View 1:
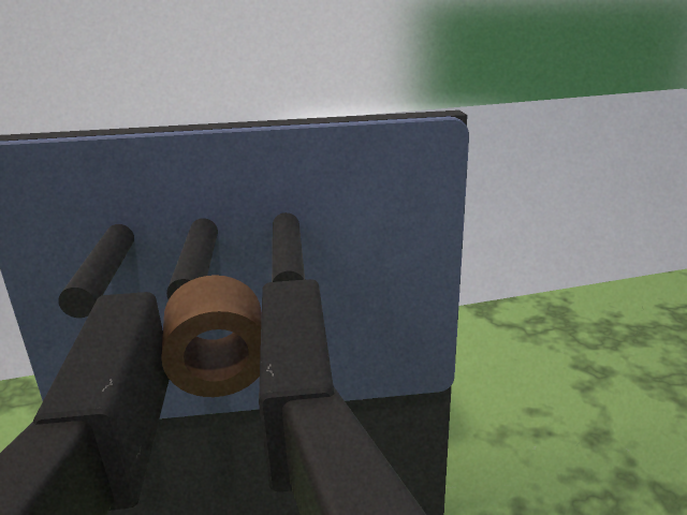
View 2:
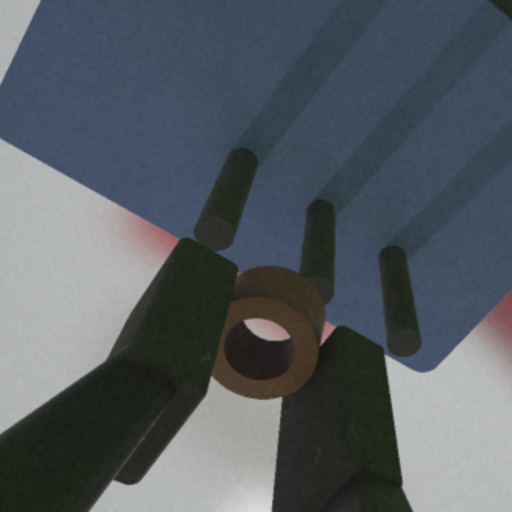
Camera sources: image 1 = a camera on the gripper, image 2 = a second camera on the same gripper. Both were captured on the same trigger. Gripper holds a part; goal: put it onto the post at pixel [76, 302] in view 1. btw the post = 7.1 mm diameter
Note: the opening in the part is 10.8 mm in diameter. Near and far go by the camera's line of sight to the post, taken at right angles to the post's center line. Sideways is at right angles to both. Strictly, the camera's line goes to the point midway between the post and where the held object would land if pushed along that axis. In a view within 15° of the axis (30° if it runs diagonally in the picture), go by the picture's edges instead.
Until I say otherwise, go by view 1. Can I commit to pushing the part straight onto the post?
No. Tilt the part's back end 8° to the left, pivoting on its leading end. Shift the part 0.0245 m to the left and 0.0150 m away from the viewer. Then guide it straight on.
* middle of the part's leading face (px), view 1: (213, 316)
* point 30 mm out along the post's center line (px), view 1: (16, 395)
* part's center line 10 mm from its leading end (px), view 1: (216, 347)
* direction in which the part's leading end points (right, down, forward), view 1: [-0.24, -0.46, 0.85]
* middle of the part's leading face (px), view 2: (273, 313)
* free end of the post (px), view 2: (404, 343)
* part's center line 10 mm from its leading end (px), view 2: (262, 342)
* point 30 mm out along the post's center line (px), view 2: (419, 455)
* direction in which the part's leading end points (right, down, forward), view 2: [-0.02, -0.38, 0.93]
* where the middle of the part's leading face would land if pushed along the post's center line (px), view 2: (279, 277)
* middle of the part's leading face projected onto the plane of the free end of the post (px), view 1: (219, 287)
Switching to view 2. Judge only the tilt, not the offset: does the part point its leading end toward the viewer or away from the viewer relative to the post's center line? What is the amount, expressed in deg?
away, 7°
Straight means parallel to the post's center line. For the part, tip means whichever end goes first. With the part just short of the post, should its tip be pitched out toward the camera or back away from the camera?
Out toward the camera
